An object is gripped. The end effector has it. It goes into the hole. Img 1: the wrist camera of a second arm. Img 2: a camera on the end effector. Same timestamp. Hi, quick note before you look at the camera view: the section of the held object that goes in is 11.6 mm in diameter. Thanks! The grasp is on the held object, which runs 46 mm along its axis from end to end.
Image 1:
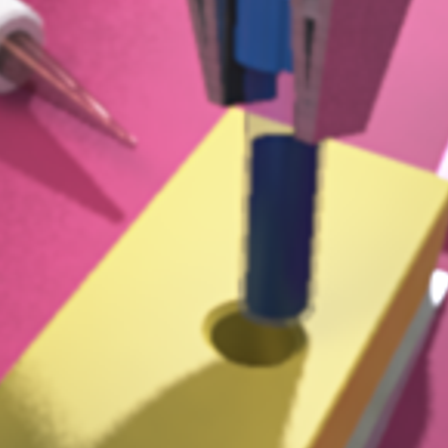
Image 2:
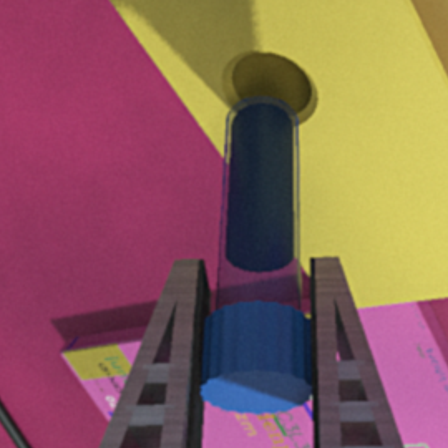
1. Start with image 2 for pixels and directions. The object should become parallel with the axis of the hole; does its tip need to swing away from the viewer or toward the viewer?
away
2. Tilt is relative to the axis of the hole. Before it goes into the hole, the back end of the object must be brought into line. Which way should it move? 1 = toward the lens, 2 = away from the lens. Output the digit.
1
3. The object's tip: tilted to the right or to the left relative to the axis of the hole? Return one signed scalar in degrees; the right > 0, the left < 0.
-16
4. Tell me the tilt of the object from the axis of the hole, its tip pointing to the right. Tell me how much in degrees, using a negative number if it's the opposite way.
-16
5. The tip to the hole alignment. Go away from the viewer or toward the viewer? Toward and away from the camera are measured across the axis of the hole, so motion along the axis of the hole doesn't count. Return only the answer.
toward
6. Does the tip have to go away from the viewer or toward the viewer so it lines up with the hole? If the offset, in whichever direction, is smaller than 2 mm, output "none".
toward
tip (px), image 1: (276, 312)
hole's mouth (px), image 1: (254, 332)
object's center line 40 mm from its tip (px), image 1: (291, 32)
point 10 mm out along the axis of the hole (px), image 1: (260, 279)
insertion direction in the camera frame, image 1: [-0.13, 0.64, 0.75]
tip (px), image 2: (262, 117)
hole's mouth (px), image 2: (269, 91)
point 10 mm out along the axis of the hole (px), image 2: (252, 132)
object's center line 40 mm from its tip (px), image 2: (257, 351)
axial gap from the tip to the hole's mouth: 2.6 mm
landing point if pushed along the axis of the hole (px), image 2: (266, 107)
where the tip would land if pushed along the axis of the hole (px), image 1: (274, 325)
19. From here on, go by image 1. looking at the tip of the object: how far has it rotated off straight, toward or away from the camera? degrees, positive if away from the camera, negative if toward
-16°
